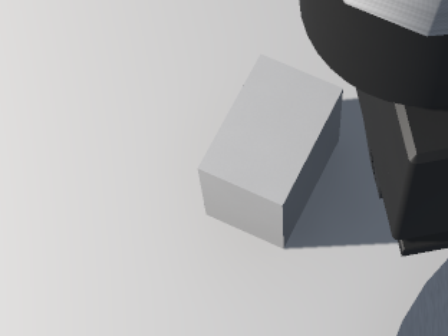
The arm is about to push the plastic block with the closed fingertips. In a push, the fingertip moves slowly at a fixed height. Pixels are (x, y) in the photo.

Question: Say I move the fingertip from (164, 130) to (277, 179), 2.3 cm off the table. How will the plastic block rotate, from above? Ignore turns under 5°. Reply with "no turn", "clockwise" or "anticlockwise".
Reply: anticlockwise
